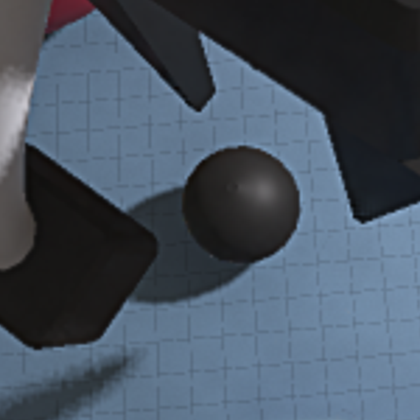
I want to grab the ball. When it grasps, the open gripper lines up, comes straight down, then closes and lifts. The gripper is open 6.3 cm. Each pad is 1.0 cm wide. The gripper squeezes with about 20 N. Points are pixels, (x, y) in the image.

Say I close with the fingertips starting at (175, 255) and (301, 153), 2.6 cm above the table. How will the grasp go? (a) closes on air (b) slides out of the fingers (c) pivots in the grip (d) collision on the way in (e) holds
e
